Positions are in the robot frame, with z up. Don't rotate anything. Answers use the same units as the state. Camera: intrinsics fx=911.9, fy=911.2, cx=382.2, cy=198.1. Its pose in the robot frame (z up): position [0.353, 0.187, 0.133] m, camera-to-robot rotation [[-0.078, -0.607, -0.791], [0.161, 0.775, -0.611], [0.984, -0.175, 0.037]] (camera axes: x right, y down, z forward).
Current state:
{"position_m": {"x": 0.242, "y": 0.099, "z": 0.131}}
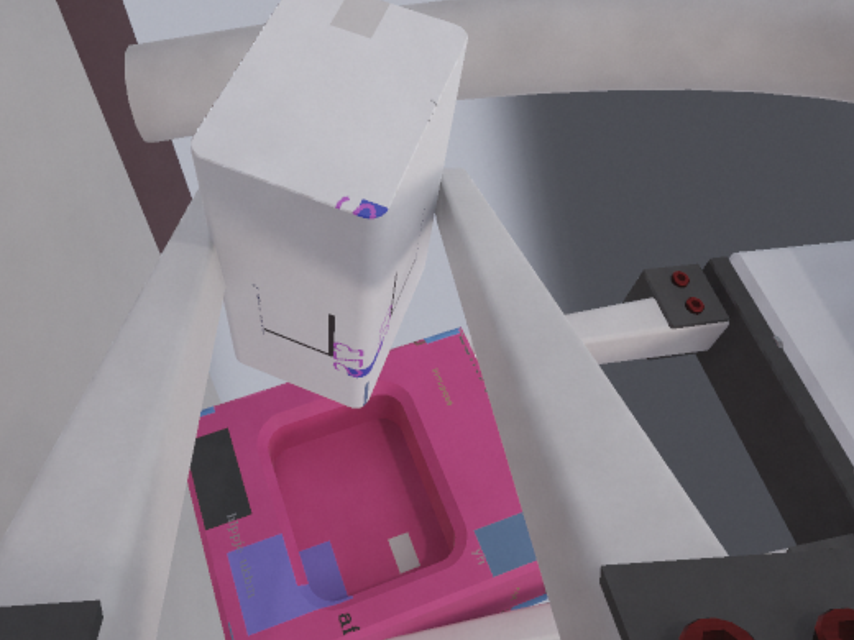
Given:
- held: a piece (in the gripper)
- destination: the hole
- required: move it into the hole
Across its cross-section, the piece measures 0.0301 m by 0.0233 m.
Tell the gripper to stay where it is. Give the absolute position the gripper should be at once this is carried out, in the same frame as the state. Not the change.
{"x": 0.242, "y": 0.099, "z": 0.131}
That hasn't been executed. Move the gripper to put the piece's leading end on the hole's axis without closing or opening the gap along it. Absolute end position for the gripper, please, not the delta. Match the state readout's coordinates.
{"x": 0.242, "y": 0.116, "z": 0.132}
